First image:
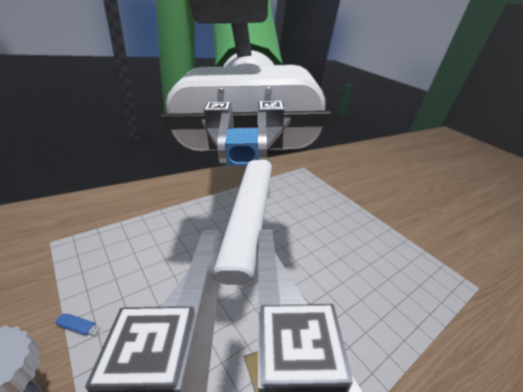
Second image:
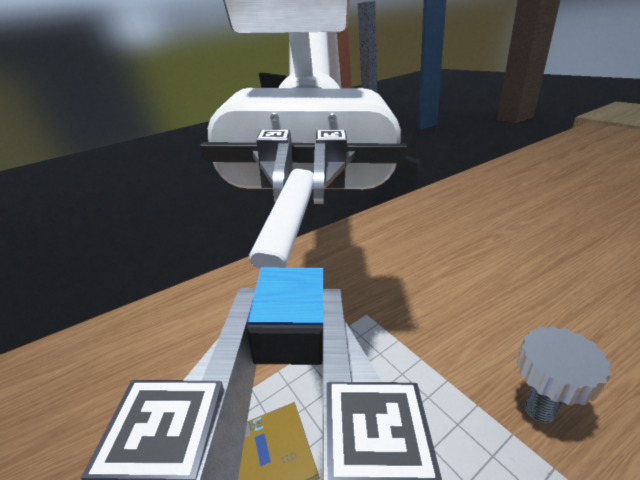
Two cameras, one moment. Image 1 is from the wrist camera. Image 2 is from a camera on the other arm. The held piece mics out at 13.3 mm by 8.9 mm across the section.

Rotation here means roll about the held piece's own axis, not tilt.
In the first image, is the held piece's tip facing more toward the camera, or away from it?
Away

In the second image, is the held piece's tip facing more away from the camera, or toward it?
Toward
